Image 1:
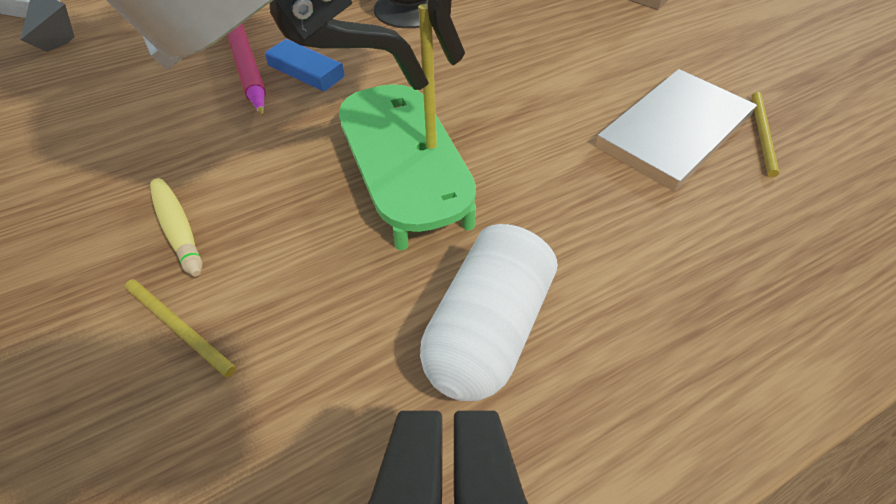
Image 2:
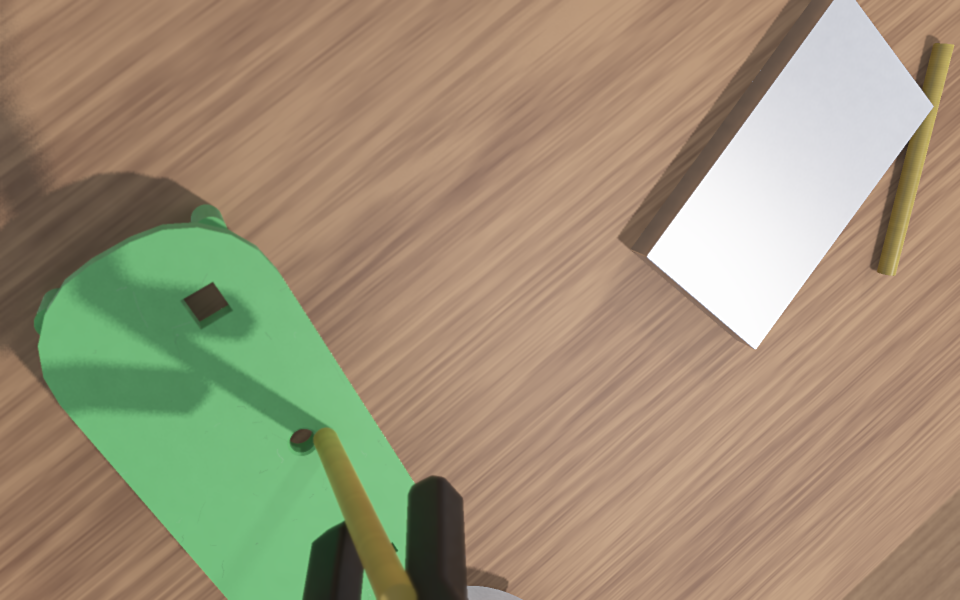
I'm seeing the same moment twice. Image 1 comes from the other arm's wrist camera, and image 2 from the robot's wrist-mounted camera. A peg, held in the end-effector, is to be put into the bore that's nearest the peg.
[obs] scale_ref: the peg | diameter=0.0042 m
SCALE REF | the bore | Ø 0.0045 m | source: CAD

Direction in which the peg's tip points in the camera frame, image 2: [-0.33, -0.17, 0.93]

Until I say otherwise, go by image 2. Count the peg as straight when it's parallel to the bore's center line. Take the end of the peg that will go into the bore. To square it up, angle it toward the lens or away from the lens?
Toward the lens

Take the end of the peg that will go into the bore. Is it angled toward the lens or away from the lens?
Away from the lens
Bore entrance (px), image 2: [303, 441]
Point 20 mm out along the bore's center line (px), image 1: [420, 103]
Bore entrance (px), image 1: [421, 145]
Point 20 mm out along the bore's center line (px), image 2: [326, 502]
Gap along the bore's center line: 0.4 mm

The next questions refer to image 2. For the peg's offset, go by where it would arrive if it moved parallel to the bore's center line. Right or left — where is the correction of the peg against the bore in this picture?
Left

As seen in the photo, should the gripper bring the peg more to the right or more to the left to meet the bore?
It should bring it more to the left.
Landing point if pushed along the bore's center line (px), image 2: [325, 438]
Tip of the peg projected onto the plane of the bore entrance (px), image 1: [431, 146]
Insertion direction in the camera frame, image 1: [-0.01, 0.62, 0.79]
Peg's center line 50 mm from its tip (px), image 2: [391, 586]
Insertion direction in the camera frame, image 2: [-0.37, -0.29, 0.88]

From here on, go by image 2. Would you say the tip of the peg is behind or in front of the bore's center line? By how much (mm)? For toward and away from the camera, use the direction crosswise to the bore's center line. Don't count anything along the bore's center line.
Behind, 1.0 mm

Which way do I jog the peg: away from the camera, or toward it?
toward
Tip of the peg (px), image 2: [325, 439]
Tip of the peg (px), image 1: [431, 145]

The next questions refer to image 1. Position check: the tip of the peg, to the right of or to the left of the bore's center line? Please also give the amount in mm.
Right, 3.7 mm
